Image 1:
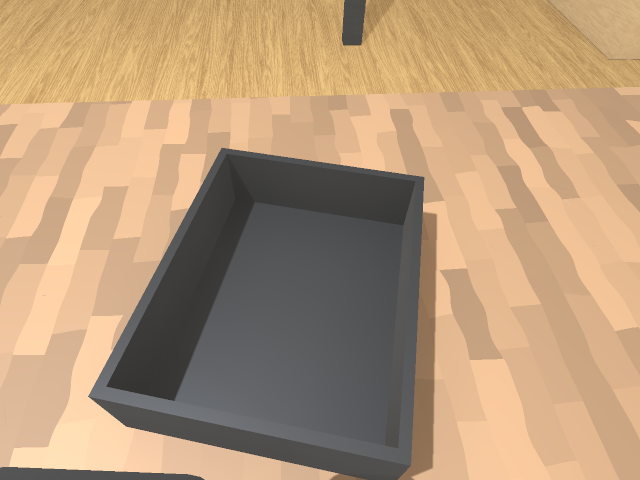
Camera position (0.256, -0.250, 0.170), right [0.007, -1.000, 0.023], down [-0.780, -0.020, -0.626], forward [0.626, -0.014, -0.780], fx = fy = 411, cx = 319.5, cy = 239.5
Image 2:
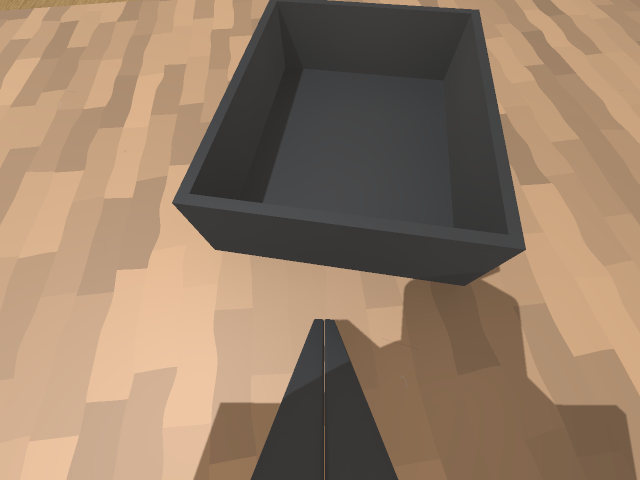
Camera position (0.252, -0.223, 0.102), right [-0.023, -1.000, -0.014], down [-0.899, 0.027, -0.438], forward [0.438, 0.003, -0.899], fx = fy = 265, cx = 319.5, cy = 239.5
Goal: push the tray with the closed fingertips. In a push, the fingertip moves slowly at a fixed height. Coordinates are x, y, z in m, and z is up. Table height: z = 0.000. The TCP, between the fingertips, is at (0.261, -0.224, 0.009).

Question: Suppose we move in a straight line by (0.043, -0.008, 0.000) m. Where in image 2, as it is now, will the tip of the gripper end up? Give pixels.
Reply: (340, 222)

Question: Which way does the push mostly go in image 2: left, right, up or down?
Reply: up

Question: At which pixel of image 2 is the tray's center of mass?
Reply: (353, 132)

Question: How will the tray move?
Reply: It slides along with almost no turn.

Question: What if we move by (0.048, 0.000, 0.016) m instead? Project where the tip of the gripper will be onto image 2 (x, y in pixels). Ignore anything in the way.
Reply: (320, 188)

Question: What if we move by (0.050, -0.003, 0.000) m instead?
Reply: (328, 208)

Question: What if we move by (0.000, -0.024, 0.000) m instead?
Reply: (396, 335)
